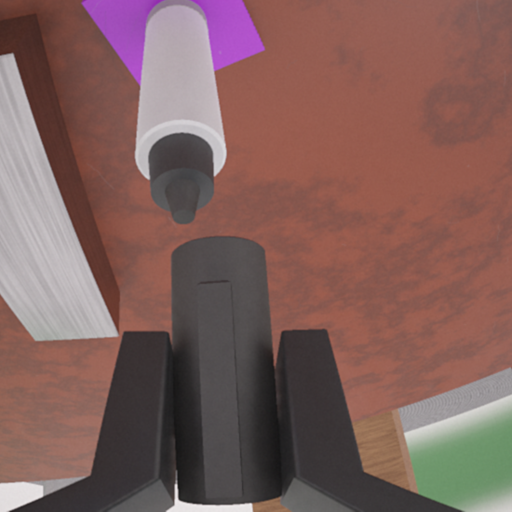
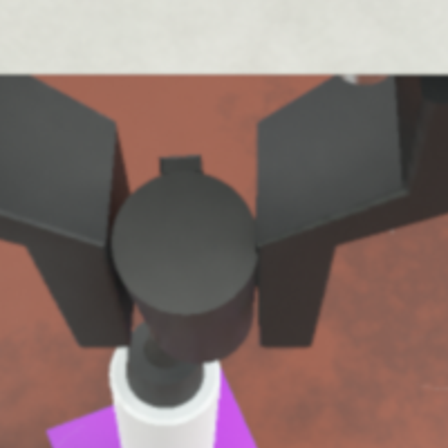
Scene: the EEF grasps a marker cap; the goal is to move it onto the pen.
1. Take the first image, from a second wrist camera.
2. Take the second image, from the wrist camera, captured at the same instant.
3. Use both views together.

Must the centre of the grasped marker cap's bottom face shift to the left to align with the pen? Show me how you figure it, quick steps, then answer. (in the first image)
Leading end at (218, 254), pen at (183, 217)
Gap along the axis ≈ 8.7 mm
Pushed straight on, it lands at (213, 215)
Its miss has a component of 30.1 px to the right
Scale that way ≈ 5.6 px/mm
Offset = 30.1 / 5.6 = 5.4 mm
Answer: yes
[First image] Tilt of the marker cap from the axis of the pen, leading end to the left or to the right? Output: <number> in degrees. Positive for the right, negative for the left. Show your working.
Leading end at (218, 254)
30 mm back along its center line: (227, 438)
If it were straight, that would be at (239, 432)
The difference has a component of 11.2 px to the left
At about 7.0 px/mm, that's 11.2 / 7.0 = 1.6 mm
Its tail end leans asin(1.6 / 30) = 3° that way, so its leading end points to the right
Answer: 3
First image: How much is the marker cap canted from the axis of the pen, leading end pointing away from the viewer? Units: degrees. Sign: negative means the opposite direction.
-15
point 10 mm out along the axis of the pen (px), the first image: (186, 262)
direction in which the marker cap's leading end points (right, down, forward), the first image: [-0.05, -0.92, 0.38]
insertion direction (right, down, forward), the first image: [-0.11, -0.79, 0.60]
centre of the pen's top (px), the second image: (164, 332)
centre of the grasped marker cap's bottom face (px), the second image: (200, 311)
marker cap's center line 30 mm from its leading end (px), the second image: (189, 262)
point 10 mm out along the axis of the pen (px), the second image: (163, 304)
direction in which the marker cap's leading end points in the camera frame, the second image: [-0.04, 0.10, 0.99]
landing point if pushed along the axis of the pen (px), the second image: (199, 335)
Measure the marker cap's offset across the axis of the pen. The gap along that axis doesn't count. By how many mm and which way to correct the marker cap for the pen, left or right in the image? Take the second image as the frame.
5.4 mm left
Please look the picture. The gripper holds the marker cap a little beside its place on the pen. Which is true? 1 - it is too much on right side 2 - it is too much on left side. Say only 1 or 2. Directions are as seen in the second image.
1
